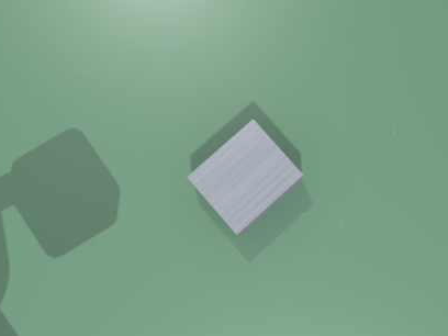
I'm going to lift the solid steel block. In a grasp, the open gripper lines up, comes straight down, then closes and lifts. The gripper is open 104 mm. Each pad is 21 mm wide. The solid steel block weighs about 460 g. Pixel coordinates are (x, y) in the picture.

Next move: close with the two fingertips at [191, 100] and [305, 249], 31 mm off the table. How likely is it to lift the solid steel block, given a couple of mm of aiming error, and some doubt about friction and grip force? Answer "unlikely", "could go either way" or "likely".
unlikely
